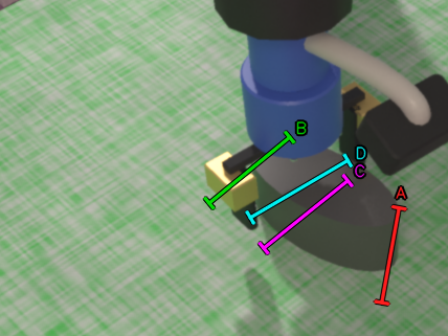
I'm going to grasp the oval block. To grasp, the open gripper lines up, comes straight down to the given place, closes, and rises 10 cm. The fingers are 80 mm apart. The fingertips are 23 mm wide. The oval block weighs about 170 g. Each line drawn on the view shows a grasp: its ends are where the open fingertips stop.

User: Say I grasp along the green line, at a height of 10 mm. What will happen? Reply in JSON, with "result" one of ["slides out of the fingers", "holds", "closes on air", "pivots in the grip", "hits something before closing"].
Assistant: {"result": "slides out of the fingers"}
